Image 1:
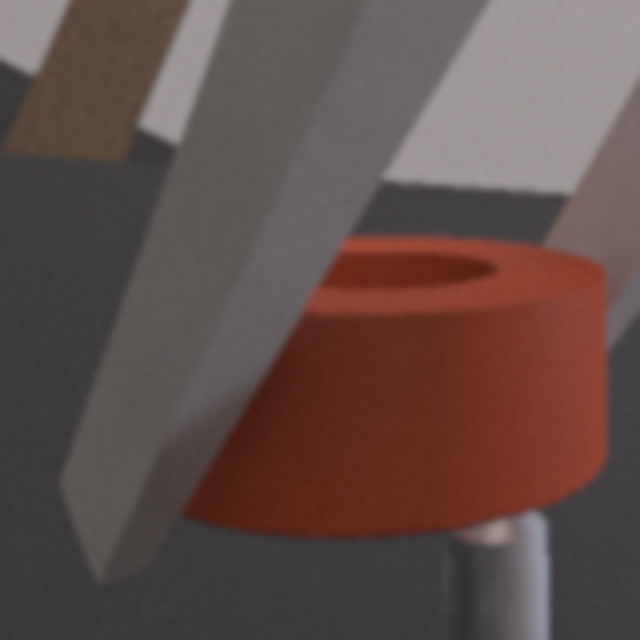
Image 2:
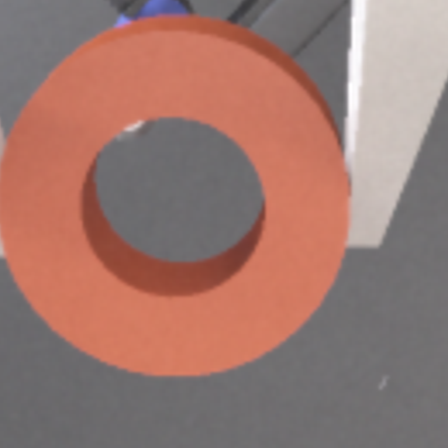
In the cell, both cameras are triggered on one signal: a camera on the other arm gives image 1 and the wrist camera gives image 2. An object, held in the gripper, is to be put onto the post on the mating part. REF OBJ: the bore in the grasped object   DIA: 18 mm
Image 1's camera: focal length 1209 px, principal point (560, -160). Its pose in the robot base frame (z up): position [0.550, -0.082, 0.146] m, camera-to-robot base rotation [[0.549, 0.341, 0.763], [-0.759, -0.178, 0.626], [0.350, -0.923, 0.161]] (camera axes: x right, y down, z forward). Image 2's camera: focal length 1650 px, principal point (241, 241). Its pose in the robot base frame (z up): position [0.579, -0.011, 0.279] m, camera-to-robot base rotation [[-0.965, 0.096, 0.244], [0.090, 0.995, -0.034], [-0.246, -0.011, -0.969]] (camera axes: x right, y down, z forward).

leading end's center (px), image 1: (374, 452)
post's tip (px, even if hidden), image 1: (496, 507)
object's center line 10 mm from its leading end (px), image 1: (379, 310)
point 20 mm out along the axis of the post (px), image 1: (494, 223)
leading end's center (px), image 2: (181, 179)
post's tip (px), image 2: (124, 108)
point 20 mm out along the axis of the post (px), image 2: (106, 152)
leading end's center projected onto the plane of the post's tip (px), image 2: (182, 170)
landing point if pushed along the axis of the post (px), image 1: (373, 509)
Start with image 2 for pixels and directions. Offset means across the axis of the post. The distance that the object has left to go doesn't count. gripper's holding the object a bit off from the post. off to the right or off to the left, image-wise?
to the right
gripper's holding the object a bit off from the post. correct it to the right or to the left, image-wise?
to the left
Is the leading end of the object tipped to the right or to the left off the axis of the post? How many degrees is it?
1° right
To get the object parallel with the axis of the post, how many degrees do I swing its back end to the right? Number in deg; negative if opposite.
1
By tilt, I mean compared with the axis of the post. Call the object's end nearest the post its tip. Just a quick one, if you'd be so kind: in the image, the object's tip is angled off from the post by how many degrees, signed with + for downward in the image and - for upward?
+2°
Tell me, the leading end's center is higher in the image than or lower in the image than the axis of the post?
lower
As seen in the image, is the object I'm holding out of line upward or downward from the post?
downward
